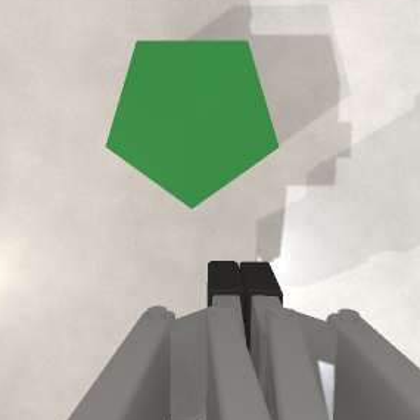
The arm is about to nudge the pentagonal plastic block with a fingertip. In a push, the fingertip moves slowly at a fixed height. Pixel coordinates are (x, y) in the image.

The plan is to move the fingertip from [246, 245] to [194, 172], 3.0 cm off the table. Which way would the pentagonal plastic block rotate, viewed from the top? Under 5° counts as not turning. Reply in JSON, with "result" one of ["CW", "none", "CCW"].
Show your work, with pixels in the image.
In the image, it goes mostly up.
The center of mass is at [194, 119].
The push's line passes left of the center of mass.
Pushing up, left of the center of mass, turns it clockwise.
Answer: {"result": "CW"}
